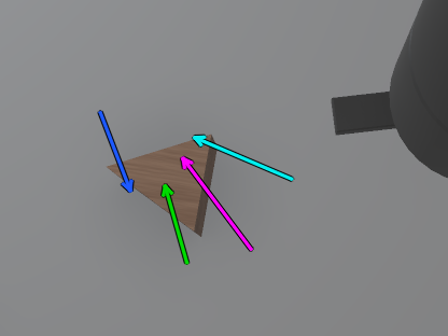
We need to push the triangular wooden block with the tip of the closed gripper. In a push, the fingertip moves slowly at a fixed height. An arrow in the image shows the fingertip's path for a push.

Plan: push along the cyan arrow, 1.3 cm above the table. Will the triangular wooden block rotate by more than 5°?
Yes.
